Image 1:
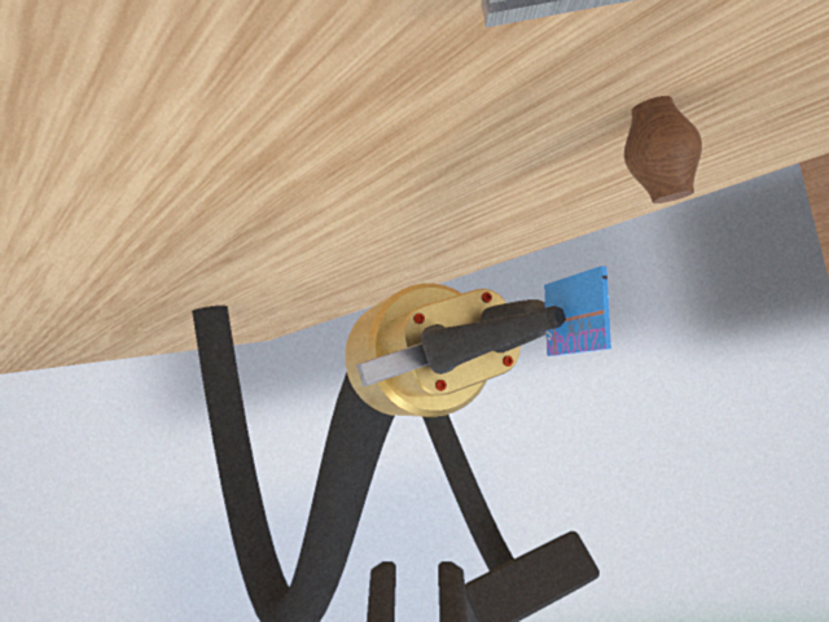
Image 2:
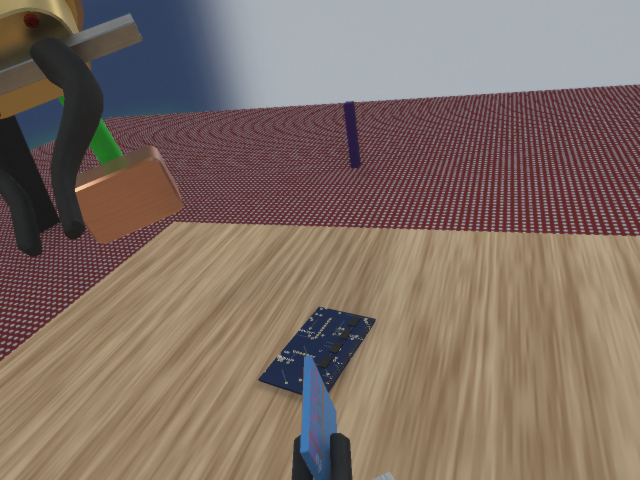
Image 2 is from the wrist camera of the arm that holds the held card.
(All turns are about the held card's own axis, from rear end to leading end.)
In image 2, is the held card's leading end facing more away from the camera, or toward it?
Away

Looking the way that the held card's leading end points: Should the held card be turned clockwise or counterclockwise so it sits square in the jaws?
Clockwise
